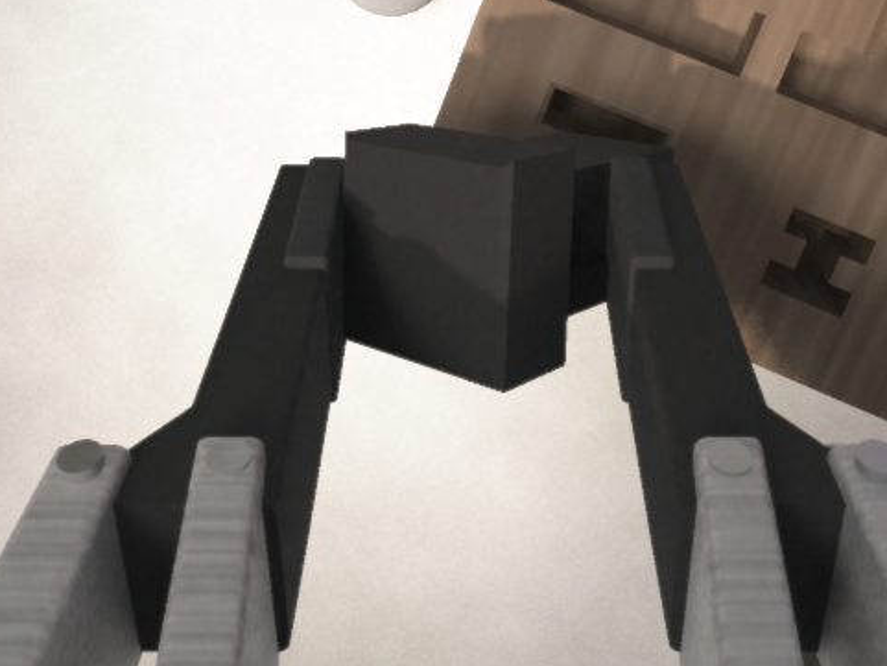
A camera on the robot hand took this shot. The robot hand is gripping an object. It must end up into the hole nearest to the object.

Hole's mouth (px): [587, 166]
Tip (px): [614, 202]
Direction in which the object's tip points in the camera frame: [0.62, -0.03, 0.78]
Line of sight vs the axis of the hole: 12°
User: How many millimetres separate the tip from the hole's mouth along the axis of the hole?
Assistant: Can't tell exactly from nearly end-on: roughly 12 to 35 mm. A look from the side would help.
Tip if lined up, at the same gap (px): [583, 184]
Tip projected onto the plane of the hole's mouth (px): [617, 183]
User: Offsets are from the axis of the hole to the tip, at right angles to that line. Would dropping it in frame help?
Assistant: No
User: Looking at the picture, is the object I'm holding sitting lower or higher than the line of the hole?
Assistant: lower
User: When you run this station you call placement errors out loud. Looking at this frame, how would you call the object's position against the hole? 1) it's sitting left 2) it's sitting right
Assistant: 2
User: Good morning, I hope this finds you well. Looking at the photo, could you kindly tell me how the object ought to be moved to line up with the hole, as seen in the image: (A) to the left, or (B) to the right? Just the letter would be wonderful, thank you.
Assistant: A
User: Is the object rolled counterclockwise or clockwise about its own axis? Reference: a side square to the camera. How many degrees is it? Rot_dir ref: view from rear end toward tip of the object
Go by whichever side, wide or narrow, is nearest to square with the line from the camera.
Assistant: 22° clockwise
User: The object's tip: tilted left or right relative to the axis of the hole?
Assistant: Right
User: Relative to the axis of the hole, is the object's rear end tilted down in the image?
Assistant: No
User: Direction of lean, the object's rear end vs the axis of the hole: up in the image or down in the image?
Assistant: Up
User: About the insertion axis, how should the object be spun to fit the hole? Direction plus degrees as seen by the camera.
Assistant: CW 20°
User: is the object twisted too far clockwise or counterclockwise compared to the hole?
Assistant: counterclockwise
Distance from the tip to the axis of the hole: 6.3 mm
